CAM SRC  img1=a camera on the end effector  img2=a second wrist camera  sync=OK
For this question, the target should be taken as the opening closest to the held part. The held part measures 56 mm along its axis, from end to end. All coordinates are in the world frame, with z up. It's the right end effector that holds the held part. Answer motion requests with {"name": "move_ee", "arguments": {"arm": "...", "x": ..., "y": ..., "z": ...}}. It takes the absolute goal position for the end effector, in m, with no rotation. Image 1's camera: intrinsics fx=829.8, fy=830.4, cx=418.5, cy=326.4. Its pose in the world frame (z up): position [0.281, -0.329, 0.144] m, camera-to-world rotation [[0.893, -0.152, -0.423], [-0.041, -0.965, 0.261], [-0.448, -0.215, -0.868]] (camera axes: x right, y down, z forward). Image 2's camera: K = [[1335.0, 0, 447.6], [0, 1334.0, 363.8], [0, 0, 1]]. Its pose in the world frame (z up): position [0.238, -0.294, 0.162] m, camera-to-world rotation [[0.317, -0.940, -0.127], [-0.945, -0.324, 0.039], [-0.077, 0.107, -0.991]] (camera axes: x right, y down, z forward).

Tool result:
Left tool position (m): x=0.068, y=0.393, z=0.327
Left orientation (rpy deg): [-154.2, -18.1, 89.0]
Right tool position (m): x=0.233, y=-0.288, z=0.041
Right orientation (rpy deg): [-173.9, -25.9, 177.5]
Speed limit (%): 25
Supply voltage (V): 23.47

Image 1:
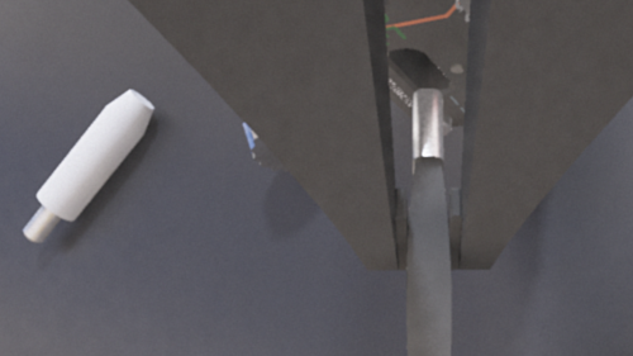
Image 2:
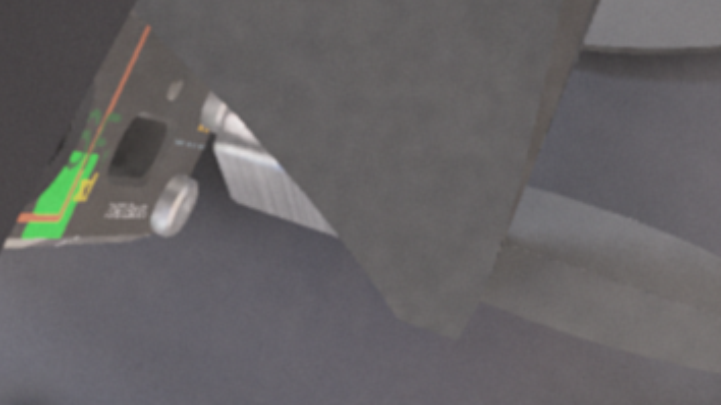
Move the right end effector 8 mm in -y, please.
{"name": "move_ee", "arguments": {"arm": "right", "x": 0.233, "y": -0.296, "z": 0.041}}
